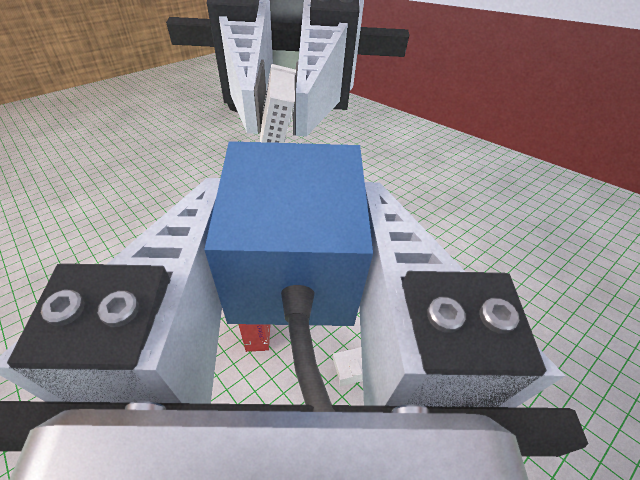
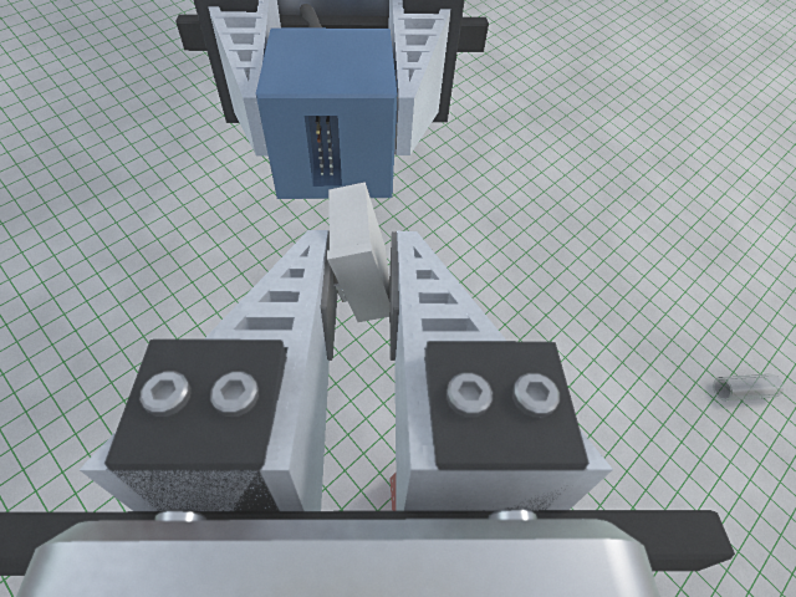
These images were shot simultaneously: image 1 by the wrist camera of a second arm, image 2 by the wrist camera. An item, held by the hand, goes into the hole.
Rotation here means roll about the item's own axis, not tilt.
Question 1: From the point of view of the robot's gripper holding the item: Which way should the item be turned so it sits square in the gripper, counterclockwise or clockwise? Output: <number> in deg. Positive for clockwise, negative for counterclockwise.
13
